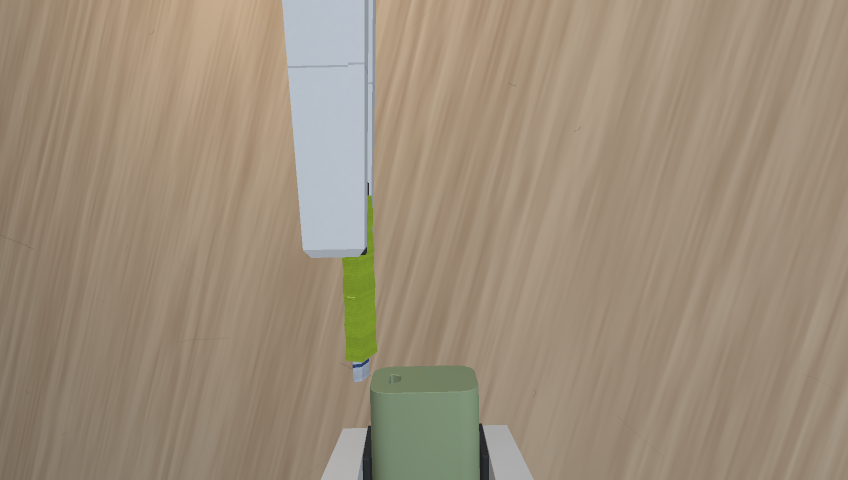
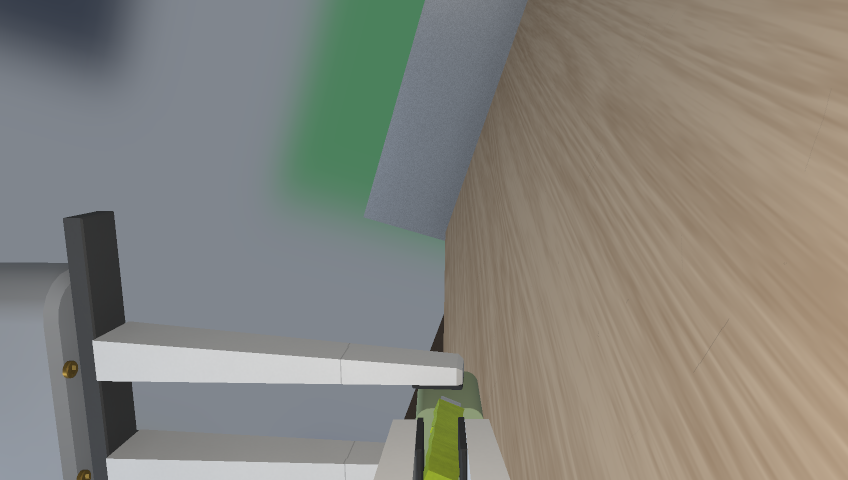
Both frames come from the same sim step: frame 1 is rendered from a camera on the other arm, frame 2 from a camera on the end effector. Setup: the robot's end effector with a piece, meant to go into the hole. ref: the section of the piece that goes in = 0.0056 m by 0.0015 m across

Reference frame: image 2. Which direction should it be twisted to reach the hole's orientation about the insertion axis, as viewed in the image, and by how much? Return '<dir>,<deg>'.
counterclockwise,22

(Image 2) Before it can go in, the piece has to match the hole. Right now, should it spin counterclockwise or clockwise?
counterclockwise

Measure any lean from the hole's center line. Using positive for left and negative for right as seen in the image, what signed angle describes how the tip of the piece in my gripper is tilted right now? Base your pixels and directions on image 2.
-4°

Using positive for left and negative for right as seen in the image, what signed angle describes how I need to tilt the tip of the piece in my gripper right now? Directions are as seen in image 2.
4°

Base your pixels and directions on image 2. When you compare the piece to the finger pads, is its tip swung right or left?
right

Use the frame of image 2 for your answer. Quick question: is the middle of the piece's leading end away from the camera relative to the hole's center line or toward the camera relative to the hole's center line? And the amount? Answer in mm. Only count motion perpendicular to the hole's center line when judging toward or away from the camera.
6.7 mm toward

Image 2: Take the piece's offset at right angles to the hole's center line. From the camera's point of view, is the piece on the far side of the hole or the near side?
The near side
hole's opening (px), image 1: [395, 378]
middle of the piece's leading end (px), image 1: [362, 377]
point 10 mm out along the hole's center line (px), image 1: [393, 331]
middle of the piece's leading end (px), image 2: [450, 401]
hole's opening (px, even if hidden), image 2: [450, 425]
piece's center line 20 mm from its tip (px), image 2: [445, 439]
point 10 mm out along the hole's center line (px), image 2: [451, 444]
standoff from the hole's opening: 0.3 mm
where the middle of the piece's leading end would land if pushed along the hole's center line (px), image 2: [450, 401]
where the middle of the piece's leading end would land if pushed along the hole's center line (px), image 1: [362, 379]
